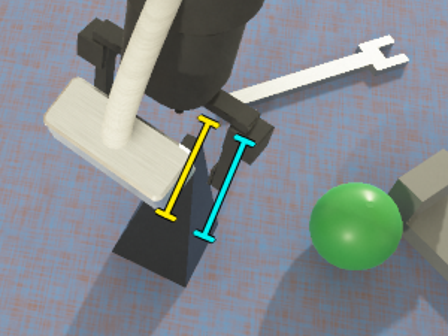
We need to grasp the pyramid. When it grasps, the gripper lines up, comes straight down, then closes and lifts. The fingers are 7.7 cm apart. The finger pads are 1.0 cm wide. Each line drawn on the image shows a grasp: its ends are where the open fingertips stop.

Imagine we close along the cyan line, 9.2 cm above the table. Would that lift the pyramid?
No
